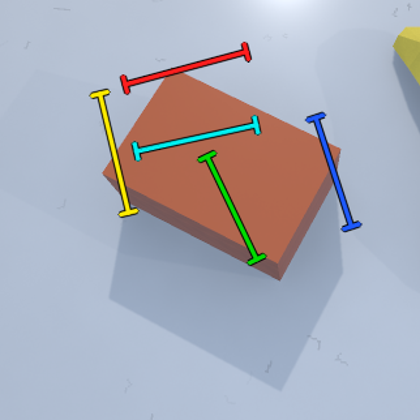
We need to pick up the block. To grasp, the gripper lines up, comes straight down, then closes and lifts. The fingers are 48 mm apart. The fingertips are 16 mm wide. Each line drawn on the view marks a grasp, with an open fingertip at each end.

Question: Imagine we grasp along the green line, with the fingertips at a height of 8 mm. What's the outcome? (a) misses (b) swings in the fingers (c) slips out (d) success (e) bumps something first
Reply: e
